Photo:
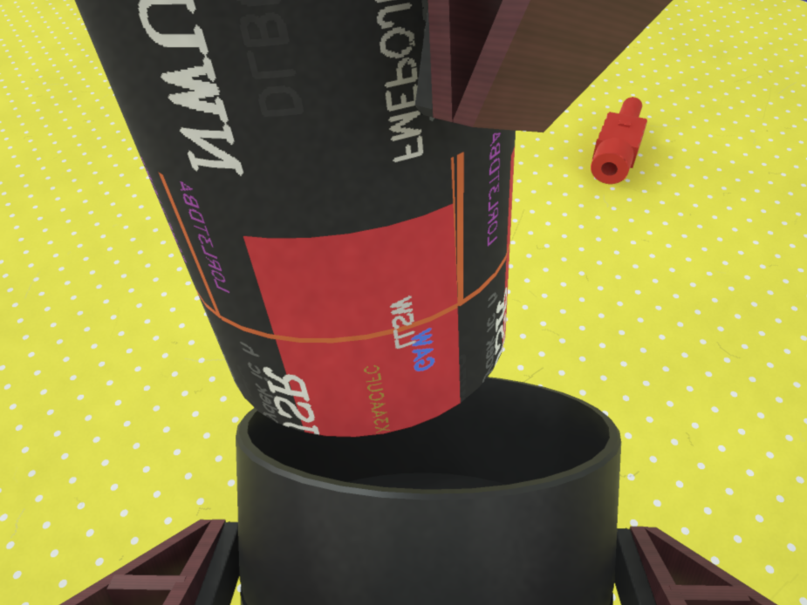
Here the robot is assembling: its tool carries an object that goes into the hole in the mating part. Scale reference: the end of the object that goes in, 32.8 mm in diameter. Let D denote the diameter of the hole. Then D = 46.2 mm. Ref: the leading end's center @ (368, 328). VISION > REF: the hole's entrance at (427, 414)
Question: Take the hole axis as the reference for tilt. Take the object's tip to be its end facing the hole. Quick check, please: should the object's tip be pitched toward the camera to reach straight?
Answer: Yes

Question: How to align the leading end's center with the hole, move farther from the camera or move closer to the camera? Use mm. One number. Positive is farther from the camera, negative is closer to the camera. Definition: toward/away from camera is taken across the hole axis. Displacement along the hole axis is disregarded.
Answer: 6

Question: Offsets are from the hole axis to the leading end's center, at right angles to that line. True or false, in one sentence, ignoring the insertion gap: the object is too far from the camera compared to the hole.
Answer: False, it is not too far from the camera.

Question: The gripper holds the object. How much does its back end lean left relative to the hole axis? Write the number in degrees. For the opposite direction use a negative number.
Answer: 5.7

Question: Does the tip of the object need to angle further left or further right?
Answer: Further left

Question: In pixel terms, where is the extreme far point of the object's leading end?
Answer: (366, 254)

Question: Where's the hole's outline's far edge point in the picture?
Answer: (421, 374)

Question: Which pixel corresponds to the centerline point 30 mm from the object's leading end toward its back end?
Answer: (324, 73)

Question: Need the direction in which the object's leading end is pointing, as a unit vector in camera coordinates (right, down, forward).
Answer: [0.08, 0.79, 0.61]

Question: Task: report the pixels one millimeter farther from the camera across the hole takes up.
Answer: 2.3

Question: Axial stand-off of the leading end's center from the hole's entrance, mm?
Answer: 13 mm

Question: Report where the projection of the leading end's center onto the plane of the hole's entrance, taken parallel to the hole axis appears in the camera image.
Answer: (368, 429)
